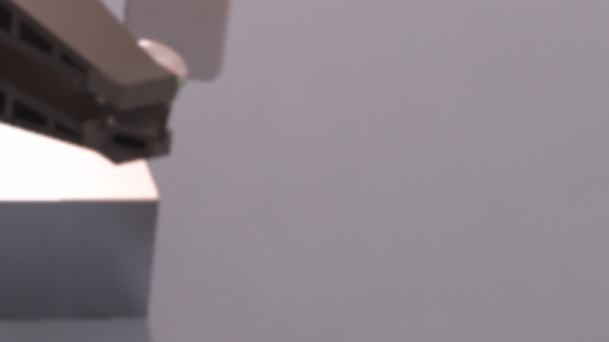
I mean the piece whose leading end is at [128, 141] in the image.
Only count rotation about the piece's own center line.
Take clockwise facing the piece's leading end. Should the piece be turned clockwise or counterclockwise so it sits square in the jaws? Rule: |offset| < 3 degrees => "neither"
Counterclockwise
